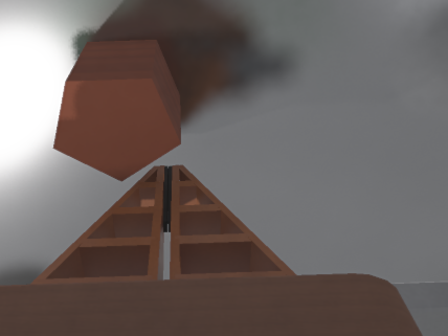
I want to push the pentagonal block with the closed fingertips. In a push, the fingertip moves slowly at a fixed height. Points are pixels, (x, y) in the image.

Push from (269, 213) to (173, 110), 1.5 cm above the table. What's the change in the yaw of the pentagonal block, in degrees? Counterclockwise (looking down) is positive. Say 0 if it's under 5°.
20
